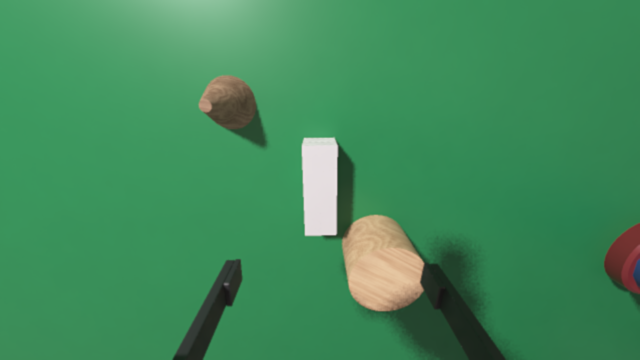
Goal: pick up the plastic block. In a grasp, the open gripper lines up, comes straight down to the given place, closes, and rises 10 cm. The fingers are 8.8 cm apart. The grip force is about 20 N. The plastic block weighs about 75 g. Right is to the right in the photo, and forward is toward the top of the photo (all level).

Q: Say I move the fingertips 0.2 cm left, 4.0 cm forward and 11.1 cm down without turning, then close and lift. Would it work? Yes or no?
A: Yes

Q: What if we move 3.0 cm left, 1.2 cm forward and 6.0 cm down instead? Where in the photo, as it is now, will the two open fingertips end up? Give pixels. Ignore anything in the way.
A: (221, 196) and (346, 199)

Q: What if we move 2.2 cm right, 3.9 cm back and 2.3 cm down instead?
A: (294, 294) and (432, 296)

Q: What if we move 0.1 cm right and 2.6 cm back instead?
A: (249, 309) and (416, 312)

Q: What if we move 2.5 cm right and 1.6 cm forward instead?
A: (291, 241) and (477, 244)

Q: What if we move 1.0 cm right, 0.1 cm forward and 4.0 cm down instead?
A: (275, 225) and (411, 228)

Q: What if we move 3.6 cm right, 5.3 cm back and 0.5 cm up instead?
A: (316, 355) and (477, 356)

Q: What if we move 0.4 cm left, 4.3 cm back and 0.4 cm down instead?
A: (245, 327) and (400, 329)
